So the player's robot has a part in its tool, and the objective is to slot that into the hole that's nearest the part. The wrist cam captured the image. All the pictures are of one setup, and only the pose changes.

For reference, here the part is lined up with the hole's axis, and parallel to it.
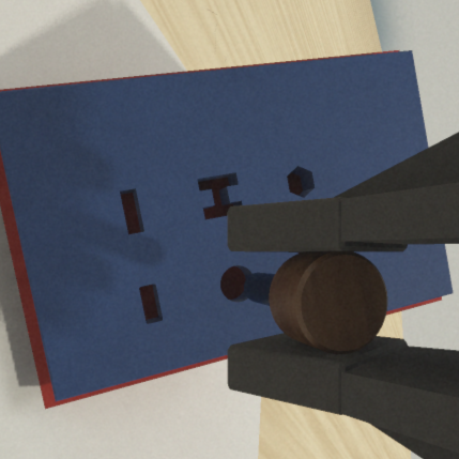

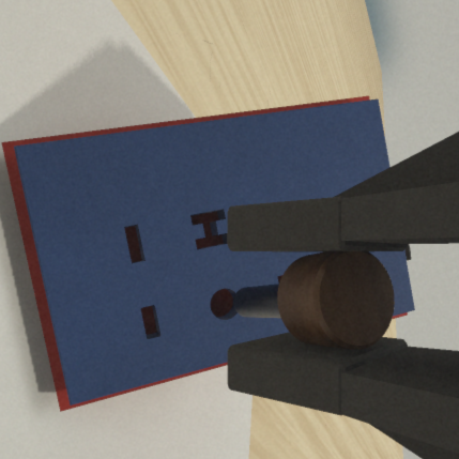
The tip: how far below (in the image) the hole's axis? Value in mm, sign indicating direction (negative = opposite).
-1.6
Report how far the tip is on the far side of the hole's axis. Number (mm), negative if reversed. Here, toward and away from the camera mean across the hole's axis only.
-4.8
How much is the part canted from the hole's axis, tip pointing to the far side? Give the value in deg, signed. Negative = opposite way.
-6
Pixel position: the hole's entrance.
(225, 304)
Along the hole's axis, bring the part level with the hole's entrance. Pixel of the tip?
(208, 291)
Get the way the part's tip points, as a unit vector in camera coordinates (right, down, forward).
[-0.41, 0.10, 0.91]

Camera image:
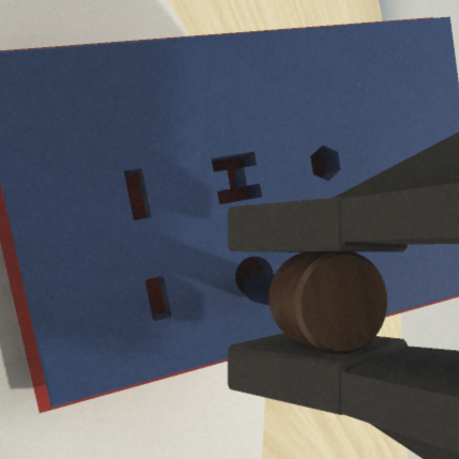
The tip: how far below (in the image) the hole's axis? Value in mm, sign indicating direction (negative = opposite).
1.7
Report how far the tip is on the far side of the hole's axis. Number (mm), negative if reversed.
0.6
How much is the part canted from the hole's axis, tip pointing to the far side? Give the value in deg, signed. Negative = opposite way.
1
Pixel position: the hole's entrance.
(254, 276)
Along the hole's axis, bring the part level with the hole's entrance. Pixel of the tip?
(255, 286)
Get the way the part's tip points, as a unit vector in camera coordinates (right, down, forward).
[-0.28, 0.00, 0.96]

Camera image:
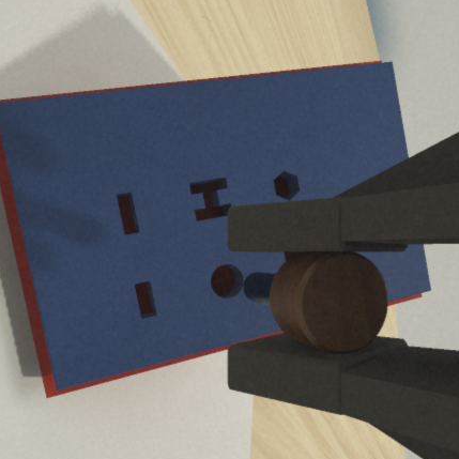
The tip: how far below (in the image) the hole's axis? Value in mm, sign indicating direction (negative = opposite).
0.1
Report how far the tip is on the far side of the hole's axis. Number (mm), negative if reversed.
0.0
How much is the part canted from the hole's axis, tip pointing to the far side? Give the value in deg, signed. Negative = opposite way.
0
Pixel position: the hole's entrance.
(227, 281)
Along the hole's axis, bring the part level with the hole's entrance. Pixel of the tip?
(227, 281)
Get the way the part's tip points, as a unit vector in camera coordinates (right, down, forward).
[-0.28, 0.00, 0.96]

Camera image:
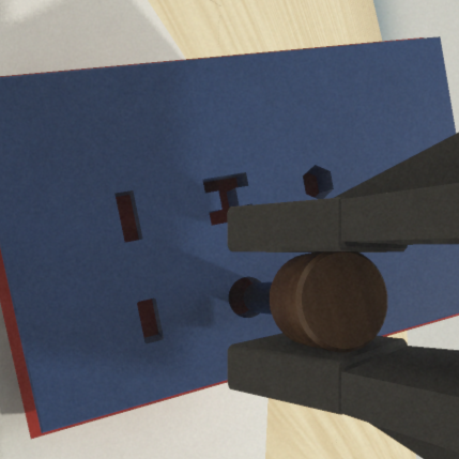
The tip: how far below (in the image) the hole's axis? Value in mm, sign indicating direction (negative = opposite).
-0.3
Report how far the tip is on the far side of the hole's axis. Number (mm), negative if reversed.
1.4
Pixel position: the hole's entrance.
(248, 297)
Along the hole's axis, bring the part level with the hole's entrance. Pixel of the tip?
(255, 297)
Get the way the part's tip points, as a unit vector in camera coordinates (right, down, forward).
[-0.28, 0.07, 0.96]

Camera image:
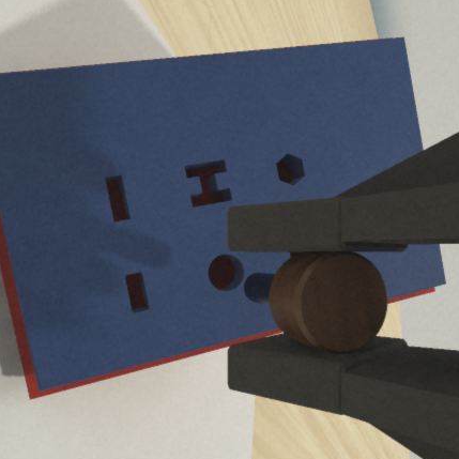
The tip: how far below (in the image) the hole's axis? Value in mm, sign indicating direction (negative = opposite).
1.8
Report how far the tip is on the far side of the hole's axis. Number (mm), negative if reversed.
3.0
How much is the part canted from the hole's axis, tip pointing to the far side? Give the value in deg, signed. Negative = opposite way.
0
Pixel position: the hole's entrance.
(226, 272)
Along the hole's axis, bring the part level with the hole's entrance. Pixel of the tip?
(239, 284)
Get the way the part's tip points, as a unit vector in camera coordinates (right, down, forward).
[-0.28, 0.00, 0.96]

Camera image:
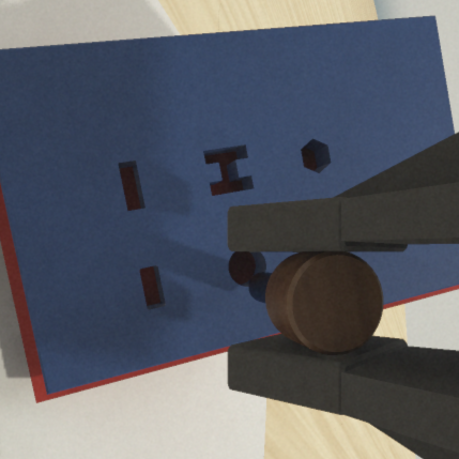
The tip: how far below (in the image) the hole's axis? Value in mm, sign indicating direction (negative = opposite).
3.2
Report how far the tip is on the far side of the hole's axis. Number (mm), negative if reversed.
2.1
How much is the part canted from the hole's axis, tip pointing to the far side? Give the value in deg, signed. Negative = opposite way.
4
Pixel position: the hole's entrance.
(247, 266)
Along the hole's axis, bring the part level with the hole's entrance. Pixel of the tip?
(256, 285)
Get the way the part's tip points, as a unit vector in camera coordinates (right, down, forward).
[-0.21, 0.00, 0.98]

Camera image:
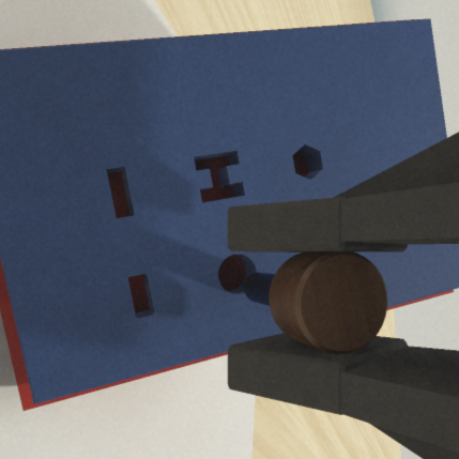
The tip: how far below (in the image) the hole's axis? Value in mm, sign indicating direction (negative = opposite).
1.5
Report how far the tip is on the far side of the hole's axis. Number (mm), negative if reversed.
3.1
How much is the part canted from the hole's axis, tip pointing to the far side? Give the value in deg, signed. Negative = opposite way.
2
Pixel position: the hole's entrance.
(237, 274)
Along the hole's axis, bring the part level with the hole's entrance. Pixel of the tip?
(251, 285)
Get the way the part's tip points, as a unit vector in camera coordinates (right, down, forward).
[-0.28, 0.00, 0.96]
